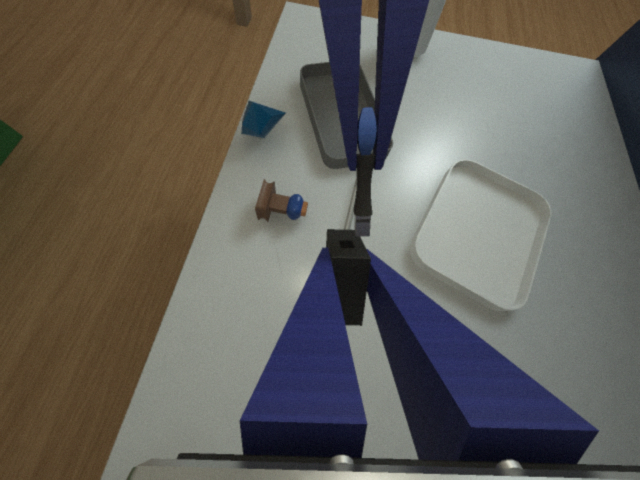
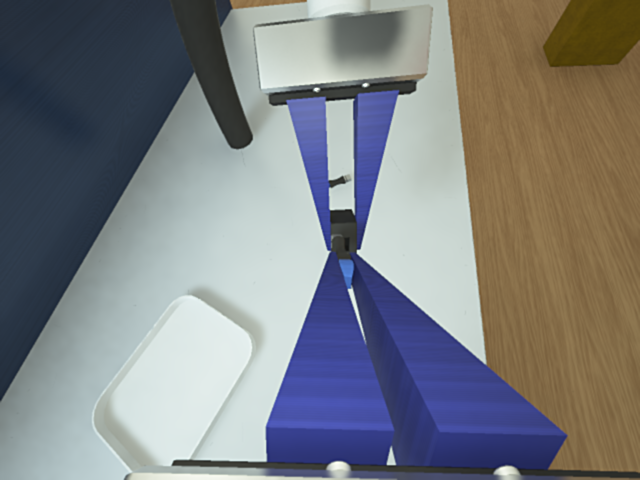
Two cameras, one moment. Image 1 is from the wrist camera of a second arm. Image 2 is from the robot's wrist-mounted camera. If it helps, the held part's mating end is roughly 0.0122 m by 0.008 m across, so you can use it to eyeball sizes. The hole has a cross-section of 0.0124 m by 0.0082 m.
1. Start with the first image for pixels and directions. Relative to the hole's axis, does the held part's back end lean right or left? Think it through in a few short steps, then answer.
Leading end at (361, 233)
50 mm back along its center line: (365, 143)
If it were straight, that would be at (372, 143)
The difference has a component of 6.6 px left
At about 1.96 px/mm, that's 6.6 / 1.96 = 3.4 mm
Its back end leans asin(3.4 / 50) = 4° that way, so its leading end points right
Final answer: Left
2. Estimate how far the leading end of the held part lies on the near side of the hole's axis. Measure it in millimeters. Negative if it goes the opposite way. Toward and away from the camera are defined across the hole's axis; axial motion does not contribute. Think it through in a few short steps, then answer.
The first image: leading end at (361, 233), hole at (346, 243)
The second image: leading end at (336, 241), hole at (344, 244)
Let g be the gap along the axis, d the offset away from the first image's camera, and s the offset to the right in the first image
s ≈ 8.5 mm
In the first image it looks 7.0 mm out along the axis: 0.92 g + 0.39 d - 0.01 s = 7.0
In the second image it looks -3.9 mm out along the axis: 0.37 g + 0.88 d - 0.3 s = -3.9
Solving: g = 10.2 mm, d = -5.8 mm
Final answer: 5.8
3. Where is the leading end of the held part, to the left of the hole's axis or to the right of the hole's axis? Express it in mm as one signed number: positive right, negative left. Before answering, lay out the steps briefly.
Leading end at (361, 233), hole at (346, 243)
Gap along the axis ≈ 10.2 mm
Pushed straight in, it lands at (360, 248)
Its miss has a component of 13.9 px right
Scale that way ≈ 1.63 px/mm
Offset = 13.9 / 1.63 = 8.5 mm
Final answer: 8.5
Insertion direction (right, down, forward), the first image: [-0.03, 0.92, 0.38]
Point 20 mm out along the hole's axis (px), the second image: (345, 254)
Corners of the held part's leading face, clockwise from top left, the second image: (331, 234), (341, 234), (340, 247), (331, 247)
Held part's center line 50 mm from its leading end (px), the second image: (343, 269)
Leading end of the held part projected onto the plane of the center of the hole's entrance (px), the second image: (335, 237)
